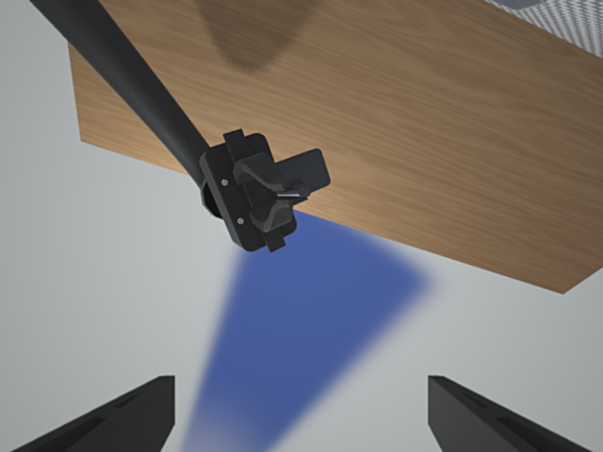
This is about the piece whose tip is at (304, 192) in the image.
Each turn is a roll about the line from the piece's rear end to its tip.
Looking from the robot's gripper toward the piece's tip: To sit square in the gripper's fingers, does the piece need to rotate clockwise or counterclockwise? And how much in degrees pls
clockwise, 27 deg

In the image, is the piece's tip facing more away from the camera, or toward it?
toward
